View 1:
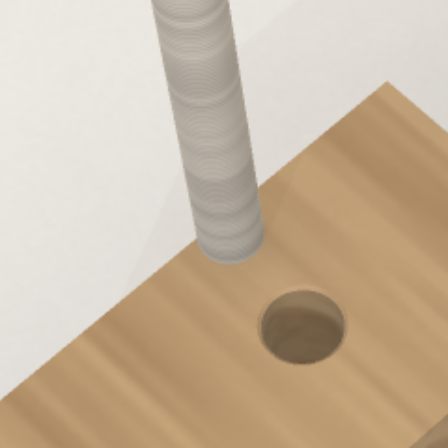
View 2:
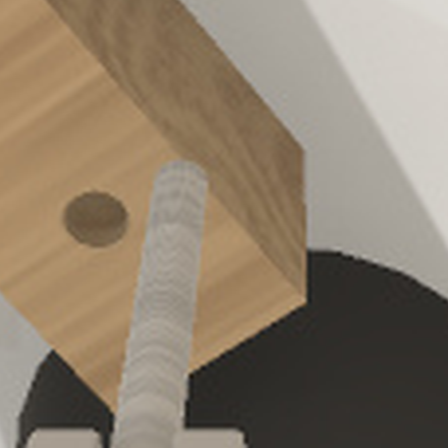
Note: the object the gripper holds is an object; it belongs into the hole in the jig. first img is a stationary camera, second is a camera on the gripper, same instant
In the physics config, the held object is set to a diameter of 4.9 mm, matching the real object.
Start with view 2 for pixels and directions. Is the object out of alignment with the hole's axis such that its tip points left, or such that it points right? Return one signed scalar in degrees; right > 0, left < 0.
0
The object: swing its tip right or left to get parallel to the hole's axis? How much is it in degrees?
0°
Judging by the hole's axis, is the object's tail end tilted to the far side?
No
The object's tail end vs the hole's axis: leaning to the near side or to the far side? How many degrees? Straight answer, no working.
Near side, 2°
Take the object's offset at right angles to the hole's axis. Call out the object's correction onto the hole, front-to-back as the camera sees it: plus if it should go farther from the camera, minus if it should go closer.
+6 mm
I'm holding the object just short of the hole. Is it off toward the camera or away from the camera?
It's off toward the camera.
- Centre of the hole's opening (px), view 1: x=302, y=324
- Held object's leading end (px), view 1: x=230, y=234
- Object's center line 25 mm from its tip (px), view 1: x=197, y=45
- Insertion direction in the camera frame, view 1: [0.01, 0.49, 0.87]
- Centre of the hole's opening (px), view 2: x=96, y=221
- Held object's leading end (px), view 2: x=180, y=183
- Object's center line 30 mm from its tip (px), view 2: x=156, y=369
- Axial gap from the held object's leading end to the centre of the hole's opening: 0 mm
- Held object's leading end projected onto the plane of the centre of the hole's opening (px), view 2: x=180, y=182
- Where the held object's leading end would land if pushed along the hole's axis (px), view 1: x=230, y=236
